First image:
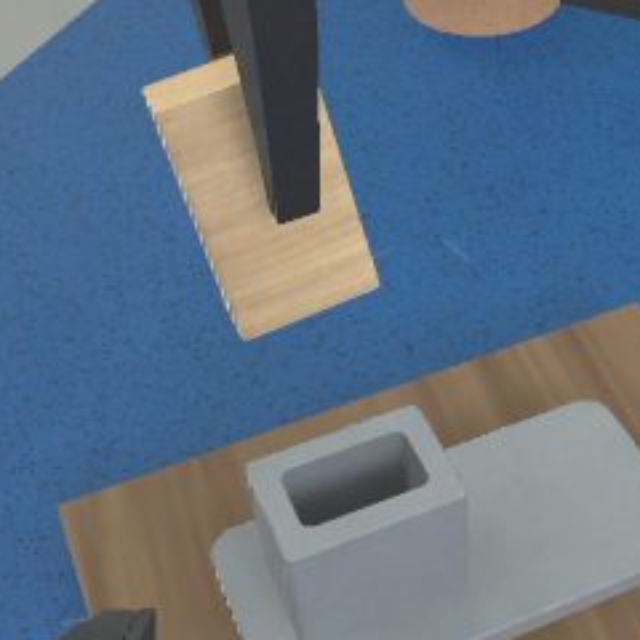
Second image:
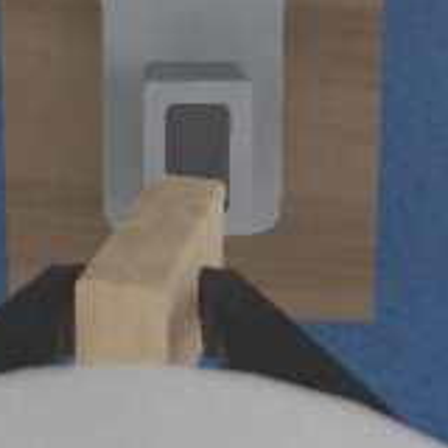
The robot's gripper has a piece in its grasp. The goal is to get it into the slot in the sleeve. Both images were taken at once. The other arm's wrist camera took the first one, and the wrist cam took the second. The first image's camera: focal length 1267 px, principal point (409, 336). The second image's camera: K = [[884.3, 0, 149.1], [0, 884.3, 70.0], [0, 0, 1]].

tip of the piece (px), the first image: (302, 297)
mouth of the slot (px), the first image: (354, 477)
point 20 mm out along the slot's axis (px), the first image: (345, 401)
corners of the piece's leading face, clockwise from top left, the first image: (226, 307), (358, 254), (382, 286), (243, 342)
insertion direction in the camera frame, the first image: [0.05, 0.70, 0.71]
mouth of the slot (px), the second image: (197, 159)
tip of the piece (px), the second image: (187, 240)
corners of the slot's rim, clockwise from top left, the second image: (165, 103), (230, 103), (229, 213), (165, 214)
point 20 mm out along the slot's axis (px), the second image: (203, 184)
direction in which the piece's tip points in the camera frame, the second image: [0.26, -0.24, 0.94]
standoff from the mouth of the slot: 41.8 mm
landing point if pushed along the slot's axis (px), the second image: (179, 175)
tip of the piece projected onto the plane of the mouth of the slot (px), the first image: (327, 469)
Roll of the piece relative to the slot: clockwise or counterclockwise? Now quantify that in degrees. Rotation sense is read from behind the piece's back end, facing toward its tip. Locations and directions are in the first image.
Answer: clockwise, 2 degrees
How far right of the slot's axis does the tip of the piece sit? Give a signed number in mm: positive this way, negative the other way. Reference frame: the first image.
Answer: -4.4
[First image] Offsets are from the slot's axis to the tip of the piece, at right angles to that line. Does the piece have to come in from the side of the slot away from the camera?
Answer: Yes
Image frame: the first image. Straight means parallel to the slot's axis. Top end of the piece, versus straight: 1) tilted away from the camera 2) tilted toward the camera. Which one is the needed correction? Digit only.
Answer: 2
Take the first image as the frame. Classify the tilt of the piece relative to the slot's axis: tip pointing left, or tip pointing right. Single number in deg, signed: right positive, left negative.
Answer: +10
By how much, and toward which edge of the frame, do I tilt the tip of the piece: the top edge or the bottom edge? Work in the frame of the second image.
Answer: 6° toward the bottom edge
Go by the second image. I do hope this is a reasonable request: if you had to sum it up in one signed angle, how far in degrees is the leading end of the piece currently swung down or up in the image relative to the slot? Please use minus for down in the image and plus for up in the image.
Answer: +6°
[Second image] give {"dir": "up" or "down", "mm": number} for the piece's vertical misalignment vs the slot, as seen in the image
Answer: {"dir": "down", "mm": 3.5}
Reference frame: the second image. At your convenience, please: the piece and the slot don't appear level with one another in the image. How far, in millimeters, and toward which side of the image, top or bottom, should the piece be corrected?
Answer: Toward the top, 3.5 mm
